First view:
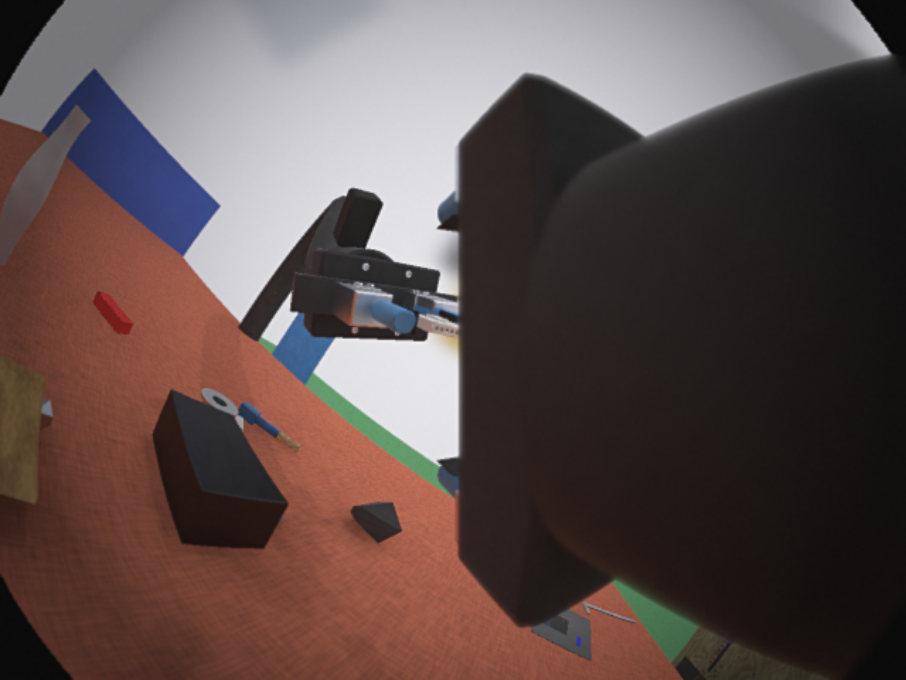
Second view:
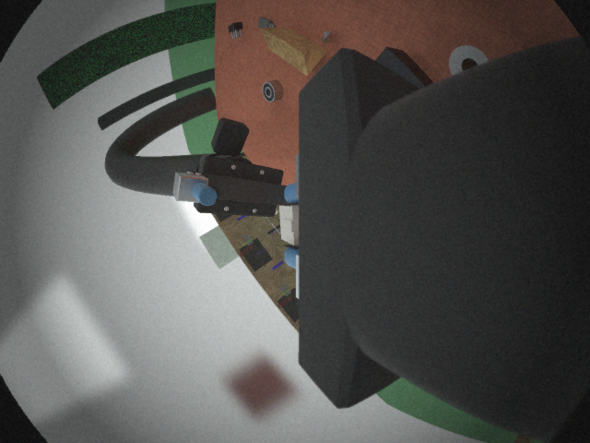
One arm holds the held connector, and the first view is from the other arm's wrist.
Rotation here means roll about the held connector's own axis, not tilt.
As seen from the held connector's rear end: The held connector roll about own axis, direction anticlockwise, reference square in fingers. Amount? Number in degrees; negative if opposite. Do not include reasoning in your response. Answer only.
6

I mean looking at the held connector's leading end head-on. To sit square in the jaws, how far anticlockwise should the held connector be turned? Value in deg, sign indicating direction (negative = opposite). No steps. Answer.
6

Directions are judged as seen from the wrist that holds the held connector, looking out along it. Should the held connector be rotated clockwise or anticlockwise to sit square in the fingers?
Clockwise

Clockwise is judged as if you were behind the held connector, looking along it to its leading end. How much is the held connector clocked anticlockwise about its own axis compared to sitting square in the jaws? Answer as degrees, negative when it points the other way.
6
